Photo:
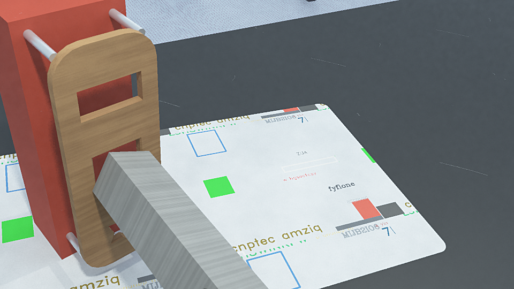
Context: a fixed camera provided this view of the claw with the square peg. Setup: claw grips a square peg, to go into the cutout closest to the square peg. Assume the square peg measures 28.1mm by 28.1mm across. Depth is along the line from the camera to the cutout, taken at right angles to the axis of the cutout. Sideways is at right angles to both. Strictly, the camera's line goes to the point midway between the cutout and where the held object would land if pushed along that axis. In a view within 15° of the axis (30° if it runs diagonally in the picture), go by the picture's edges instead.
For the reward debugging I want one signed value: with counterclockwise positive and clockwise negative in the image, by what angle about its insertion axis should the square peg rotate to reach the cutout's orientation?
24°
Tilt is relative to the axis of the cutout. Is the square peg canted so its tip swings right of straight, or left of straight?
Right
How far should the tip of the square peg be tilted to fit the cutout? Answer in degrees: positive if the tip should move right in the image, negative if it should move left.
-5°
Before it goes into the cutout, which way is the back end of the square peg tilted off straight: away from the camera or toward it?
The back end is tilted 4° away from the camera.
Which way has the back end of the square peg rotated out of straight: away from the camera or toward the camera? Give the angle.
Away from the camera, 4°
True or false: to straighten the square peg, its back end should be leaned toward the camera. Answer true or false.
true
